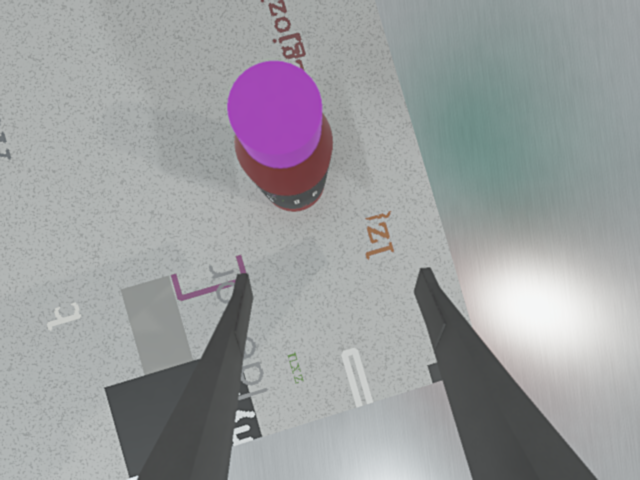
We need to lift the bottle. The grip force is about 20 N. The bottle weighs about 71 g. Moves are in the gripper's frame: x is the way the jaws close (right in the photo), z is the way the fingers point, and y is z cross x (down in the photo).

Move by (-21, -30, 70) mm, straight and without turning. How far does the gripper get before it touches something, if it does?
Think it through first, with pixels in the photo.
Path of the gripper's tip: (334, 282) to (289, 156)
Height above the table: 51 mm to 16 mm
Nothing is in the way.
Answer: All the way
